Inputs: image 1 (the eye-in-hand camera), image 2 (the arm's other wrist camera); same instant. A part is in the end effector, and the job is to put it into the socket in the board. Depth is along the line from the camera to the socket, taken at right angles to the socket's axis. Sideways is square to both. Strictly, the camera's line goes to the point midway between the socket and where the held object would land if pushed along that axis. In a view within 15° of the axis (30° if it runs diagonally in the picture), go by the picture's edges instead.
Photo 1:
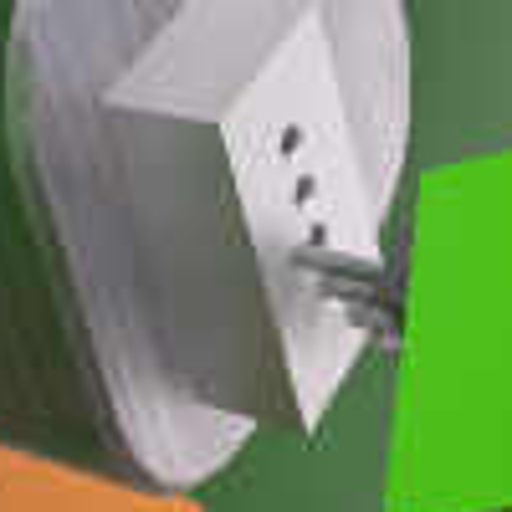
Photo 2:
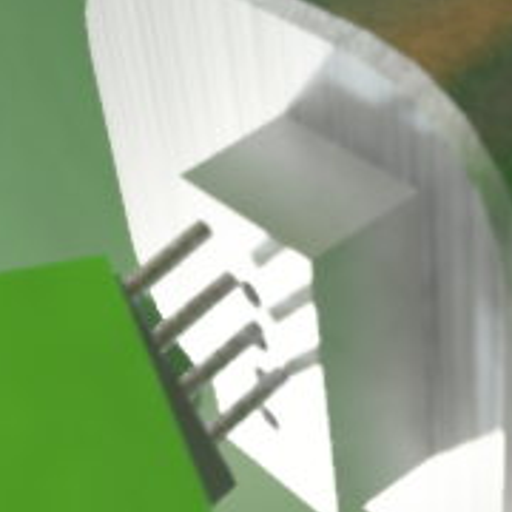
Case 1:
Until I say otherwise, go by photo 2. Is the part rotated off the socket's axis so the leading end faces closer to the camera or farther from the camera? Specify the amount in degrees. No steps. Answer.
Farther, 0.8 deg
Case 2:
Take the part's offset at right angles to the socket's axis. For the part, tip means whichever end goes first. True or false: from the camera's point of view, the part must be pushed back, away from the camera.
True
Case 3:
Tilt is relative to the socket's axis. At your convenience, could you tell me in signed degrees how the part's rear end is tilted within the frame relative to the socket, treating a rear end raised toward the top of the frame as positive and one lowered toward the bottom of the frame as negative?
-7.2°
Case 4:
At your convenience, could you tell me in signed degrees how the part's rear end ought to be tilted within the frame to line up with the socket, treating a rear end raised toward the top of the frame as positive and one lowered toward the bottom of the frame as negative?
+7.2°
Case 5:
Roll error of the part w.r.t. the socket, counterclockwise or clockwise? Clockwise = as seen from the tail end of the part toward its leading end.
Counterclockwise
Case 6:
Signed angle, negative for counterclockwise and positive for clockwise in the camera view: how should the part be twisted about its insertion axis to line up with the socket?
21.9°
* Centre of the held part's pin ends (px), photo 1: [339, 299]
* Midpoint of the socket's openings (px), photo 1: [311, 216]
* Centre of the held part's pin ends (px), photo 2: [245, 302]
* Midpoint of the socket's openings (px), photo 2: [260, 359]
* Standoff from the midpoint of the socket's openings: 0.8 mm
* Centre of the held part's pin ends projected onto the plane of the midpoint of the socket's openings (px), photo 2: [255, 295]
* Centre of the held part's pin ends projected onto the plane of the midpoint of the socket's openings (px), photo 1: [327, 296]
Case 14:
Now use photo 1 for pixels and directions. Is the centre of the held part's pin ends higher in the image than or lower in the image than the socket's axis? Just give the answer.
Lower
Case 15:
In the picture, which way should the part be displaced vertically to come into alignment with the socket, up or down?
Up
